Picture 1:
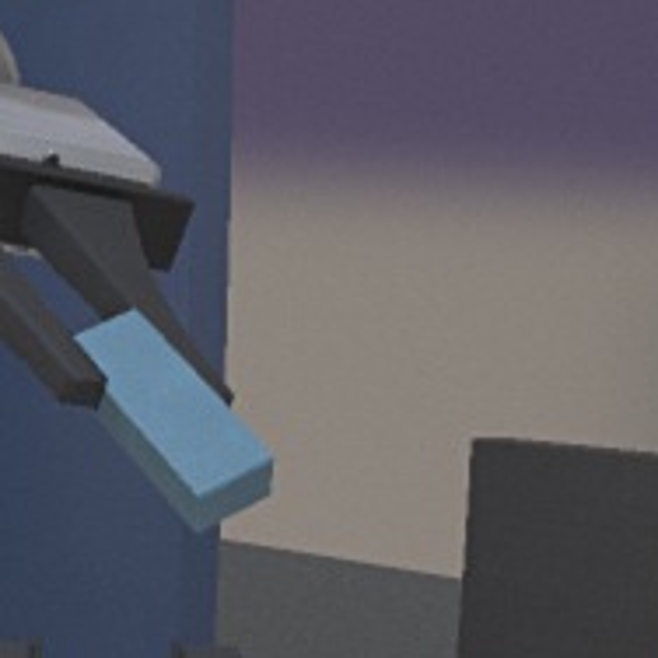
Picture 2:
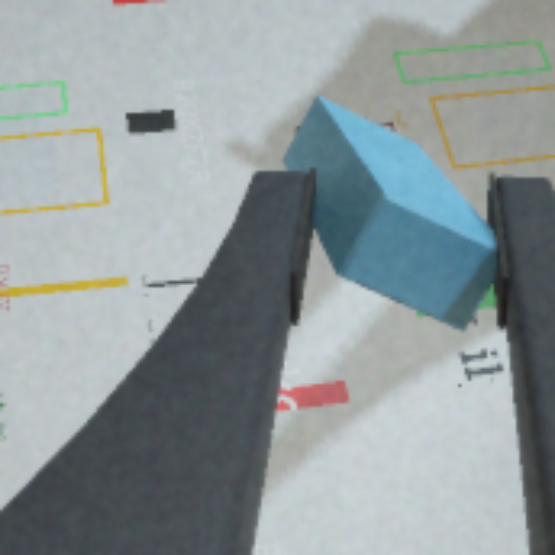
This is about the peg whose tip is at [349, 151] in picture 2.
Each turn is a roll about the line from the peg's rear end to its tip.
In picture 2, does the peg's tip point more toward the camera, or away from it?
away
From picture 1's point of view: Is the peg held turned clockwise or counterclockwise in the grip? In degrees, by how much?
28° counterclockwise
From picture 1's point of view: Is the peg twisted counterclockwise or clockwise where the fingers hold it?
counterclockwise
